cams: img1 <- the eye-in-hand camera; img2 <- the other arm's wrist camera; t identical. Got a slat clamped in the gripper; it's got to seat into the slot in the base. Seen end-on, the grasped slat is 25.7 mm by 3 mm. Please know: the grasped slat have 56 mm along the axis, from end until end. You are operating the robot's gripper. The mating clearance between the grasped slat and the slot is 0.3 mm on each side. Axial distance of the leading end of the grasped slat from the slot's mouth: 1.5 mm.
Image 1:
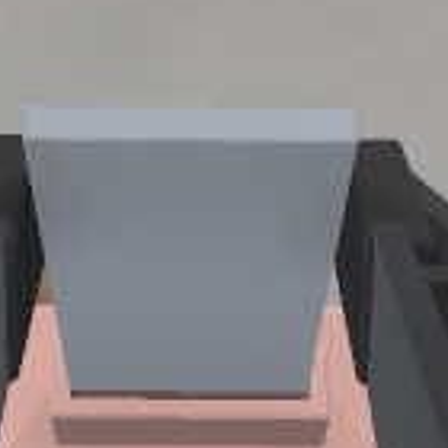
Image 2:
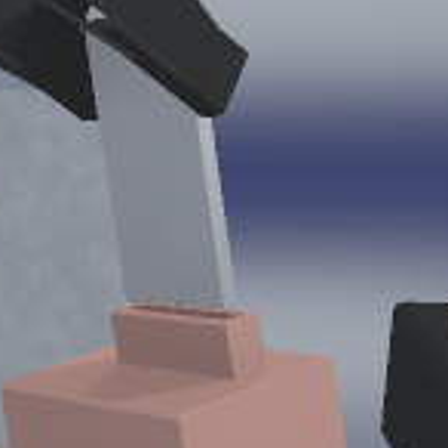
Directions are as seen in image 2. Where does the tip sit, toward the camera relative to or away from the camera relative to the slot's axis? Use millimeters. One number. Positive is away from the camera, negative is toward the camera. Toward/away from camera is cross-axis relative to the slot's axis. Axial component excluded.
+0.1
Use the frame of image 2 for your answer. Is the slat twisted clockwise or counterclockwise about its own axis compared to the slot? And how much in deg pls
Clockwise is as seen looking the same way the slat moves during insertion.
0°
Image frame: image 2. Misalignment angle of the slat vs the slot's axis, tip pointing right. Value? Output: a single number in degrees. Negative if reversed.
0
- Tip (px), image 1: (189, 378)
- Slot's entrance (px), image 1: (190, 383)
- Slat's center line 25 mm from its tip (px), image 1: (189, 286)
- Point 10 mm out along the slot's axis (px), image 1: (191, 350)
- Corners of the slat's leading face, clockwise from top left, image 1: (71, 364), (306, 365), (307, 392), (70, 391)
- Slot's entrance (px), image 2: (181, 311)
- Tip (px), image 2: (179, 302)
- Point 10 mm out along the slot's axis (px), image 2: (173, 255)
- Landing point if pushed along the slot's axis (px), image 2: (181, 311)
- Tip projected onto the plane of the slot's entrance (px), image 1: (189, 383)
